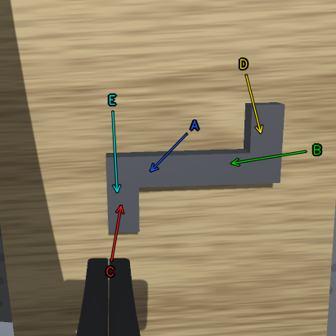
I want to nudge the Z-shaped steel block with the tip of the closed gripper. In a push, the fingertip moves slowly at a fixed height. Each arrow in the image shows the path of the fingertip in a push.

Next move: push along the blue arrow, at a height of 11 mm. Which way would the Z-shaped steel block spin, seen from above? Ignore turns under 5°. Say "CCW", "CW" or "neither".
CCW
